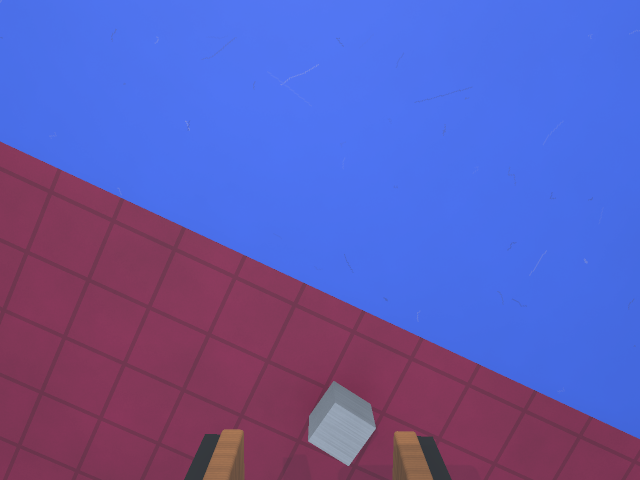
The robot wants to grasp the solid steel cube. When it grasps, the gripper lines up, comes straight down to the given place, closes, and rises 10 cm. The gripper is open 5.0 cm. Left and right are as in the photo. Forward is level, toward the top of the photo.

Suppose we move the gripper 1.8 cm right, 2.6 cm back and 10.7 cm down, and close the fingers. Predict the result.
It slips out as the fingers close.

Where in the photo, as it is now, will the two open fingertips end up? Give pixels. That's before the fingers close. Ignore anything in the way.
(307, 386) and (393, 387)

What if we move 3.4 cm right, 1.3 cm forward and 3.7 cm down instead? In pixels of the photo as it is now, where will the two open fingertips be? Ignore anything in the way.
(341, 373) and (462, 374)
